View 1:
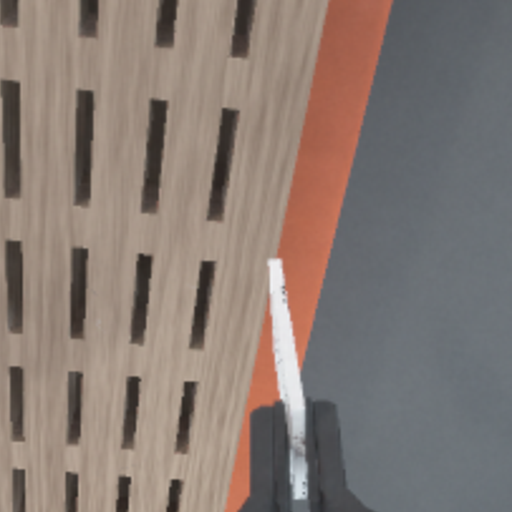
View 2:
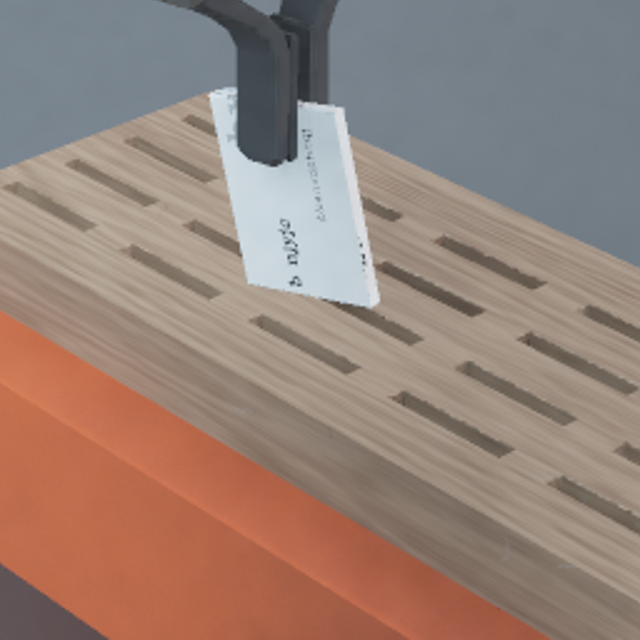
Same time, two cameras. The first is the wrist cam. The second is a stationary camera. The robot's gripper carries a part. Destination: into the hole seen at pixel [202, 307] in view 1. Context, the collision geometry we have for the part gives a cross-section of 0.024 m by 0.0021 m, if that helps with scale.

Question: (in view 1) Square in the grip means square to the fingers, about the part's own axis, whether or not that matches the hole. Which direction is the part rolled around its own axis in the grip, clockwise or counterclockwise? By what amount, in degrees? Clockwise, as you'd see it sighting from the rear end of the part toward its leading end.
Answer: 3 degrees clockwise

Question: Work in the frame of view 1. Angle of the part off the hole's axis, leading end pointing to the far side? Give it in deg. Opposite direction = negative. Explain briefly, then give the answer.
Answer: If it were straight, the part would be seen about 40° from end-on
It's seen about 46° from end-on
Its rear end leans 46 - 40 = 6° to the far side, so its leading end points to the near side
Answer: -6

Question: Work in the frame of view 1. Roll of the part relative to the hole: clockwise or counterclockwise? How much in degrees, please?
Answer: 12 degrees counterclockwise

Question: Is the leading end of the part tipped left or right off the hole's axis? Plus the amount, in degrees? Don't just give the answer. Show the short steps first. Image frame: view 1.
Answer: Leading end at (276, 306)
30 mm back along its center line: (297, 446)
If it were straight, that would be at (286, 432)
The difference has a component of 12.0 px right
At about 6.53 px/mm, that's 12.0 / 6.53 = 1.8 mm
Its rear end leans asin(1.8 / 30) = 3° that way, so its leading end points left
Answer: 3 degrees left

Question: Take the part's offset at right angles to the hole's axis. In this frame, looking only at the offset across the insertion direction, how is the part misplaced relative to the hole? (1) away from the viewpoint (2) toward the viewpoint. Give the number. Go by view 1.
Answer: 2

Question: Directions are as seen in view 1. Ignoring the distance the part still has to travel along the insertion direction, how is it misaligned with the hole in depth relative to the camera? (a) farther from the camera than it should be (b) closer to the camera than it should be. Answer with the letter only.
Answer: b
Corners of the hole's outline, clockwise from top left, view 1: (201, 260), (216, 262), (202, 350), (188, 349)
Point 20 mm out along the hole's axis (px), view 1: (198, 372)
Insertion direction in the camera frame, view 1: [-0.04, -0.55, 0.84]
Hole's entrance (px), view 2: (303, 343)
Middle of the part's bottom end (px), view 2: (313, 293)
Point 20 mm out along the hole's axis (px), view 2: (296, 231)
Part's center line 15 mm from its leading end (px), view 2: (295, 204)
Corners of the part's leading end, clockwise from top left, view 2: (248, 284), (257, 278), (380, 302), (371, 309)
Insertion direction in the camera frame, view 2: [0.05, 0.92, 0.40]
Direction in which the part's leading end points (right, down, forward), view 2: [0.18, 0.92, 0.36]
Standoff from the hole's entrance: 20.7 mm
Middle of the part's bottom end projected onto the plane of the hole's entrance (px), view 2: (320, 413)
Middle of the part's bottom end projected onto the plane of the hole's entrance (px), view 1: (272, 242)

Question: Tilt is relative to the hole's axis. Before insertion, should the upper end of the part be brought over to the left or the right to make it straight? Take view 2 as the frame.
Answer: right
